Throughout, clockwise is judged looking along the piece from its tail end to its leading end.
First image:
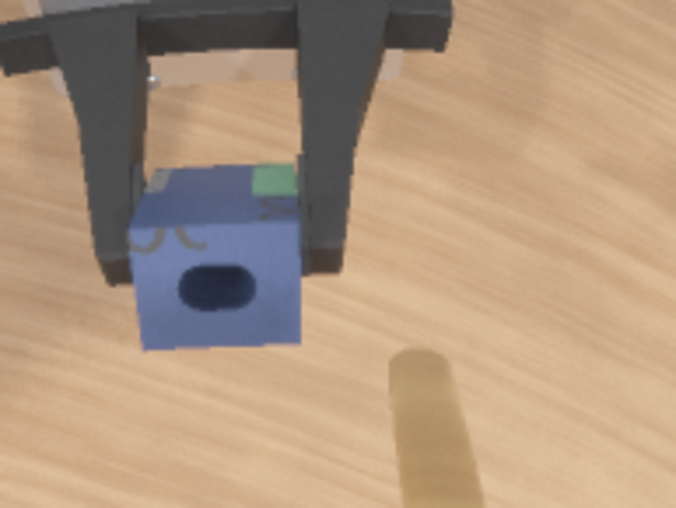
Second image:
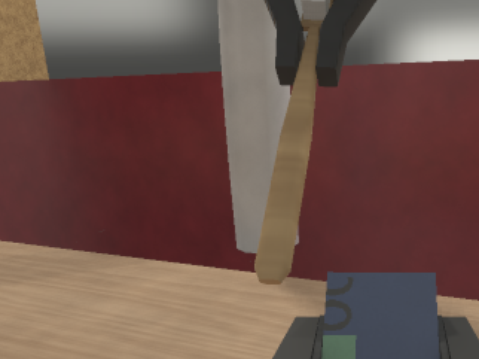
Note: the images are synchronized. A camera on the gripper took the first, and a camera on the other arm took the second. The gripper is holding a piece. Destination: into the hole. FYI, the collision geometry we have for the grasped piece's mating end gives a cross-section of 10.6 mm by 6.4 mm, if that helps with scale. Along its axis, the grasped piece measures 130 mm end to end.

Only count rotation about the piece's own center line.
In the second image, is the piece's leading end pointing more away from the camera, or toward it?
Toward
